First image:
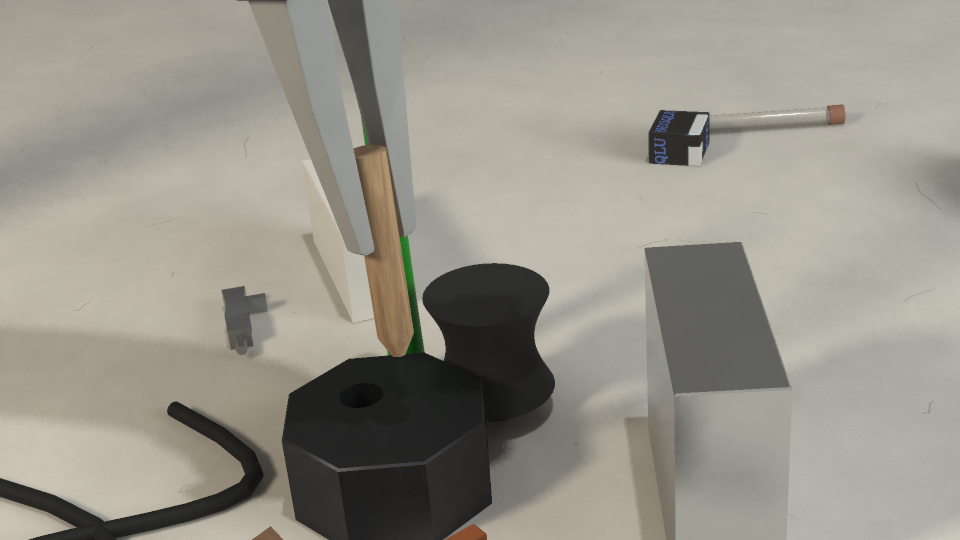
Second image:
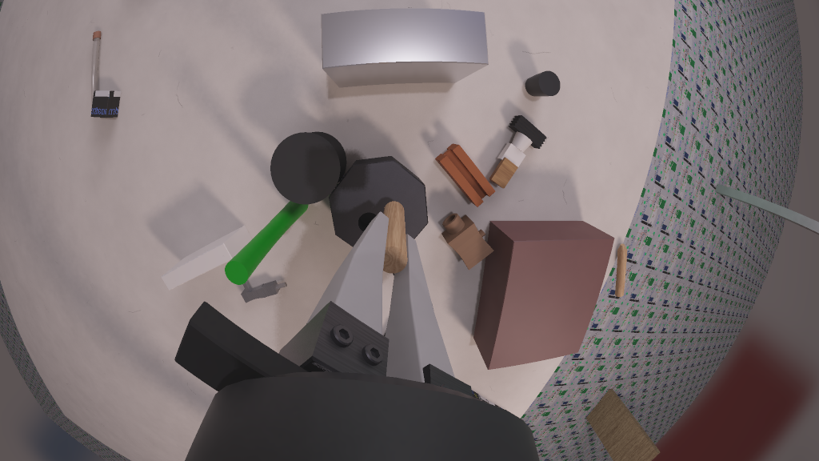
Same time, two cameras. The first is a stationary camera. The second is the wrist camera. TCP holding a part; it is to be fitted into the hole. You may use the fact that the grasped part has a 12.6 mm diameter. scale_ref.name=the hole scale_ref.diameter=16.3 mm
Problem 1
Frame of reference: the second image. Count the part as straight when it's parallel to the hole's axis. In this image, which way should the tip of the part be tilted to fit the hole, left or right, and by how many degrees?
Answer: Left, 4 degrees
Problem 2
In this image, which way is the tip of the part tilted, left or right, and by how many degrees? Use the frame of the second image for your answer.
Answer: Right, 4 degrees
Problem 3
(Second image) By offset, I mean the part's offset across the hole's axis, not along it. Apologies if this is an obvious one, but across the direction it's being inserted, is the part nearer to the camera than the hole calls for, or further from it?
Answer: nearer
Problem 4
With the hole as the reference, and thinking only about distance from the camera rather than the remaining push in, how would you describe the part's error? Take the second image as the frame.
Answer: Closer to the camera than the target
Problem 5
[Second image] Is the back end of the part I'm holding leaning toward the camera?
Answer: No.
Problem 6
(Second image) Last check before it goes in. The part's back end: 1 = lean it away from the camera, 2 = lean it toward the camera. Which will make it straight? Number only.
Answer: 2
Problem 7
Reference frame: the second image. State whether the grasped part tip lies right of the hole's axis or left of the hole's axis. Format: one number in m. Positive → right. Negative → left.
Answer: 0.0180
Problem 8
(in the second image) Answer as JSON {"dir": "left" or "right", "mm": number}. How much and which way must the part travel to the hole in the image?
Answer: {"dir": "left", "mm": 18.0}
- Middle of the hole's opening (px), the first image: [361, 395]
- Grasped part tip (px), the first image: [398, 353]
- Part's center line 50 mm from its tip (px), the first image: [377, 220]
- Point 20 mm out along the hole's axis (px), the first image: [354, 348]
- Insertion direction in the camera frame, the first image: [0.08, 0.88, 0.48]
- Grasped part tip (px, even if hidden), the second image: [394, 207]
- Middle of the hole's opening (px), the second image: [368, 223]
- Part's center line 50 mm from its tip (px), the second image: [393, 237]
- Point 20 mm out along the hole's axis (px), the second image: [368, 231]
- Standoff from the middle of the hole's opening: 0.0283 m
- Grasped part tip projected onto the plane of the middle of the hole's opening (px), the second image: [392, 197]
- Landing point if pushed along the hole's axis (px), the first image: [407, 421]
